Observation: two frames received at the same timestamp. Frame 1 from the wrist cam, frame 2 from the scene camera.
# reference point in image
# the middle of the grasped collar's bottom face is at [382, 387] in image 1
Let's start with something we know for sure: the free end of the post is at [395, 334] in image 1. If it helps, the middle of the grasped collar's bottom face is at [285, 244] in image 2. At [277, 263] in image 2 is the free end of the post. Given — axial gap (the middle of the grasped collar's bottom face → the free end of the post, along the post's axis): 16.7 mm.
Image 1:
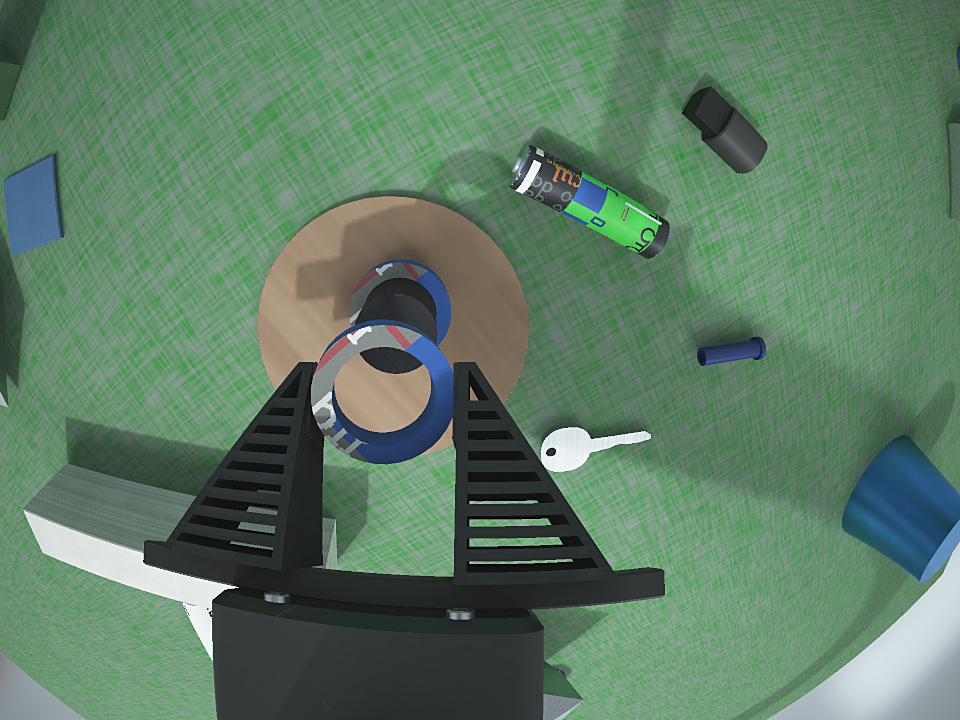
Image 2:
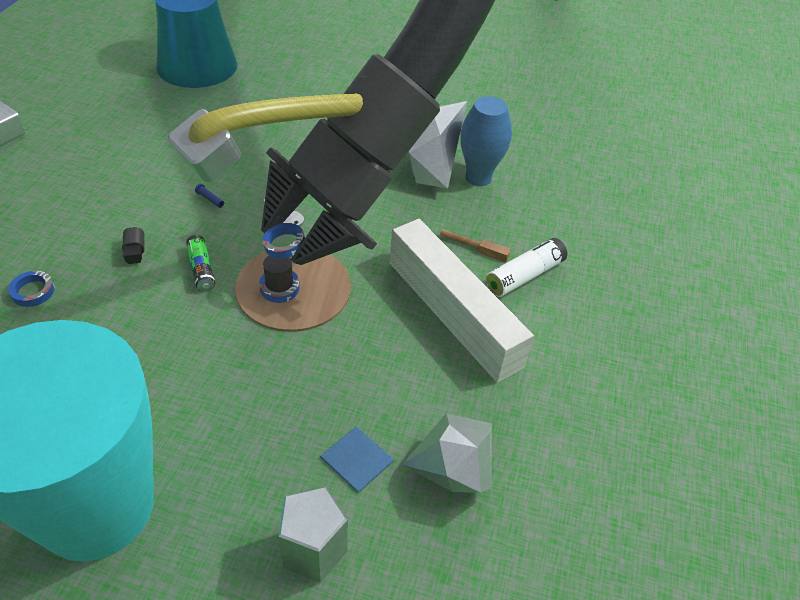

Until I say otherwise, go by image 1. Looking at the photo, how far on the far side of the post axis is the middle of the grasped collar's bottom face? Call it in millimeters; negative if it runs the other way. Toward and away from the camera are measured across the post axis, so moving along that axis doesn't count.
7.0

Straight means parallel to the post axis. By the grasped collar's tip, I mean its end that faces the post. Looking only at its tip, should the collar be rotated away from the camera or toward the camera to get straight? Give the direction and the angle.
Toward the camera, 8°

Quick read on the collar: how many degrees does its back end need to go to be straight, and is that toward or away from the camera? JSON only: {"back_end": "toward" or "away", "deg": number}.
{"back_end": "away", "deg": 8}

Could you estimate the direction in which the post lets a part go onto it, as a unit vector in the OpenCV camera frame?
[-0.12, -0.36, 0.93]

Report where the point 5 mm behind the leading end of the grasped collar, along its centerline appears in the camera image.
[383, 394]

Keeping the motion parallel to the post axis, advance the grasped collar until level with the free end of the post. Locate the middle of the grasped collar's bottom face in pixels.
[388, 360]

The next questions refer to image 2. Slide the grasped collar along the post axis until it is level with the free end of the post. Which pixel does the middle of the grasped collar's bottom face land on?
[286, 260]

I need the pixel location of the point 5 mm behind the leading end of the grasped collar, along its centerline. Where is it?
[283, 239]

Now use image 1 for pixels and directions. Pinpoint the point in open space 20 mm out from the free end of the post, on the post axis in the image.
[389, 364]
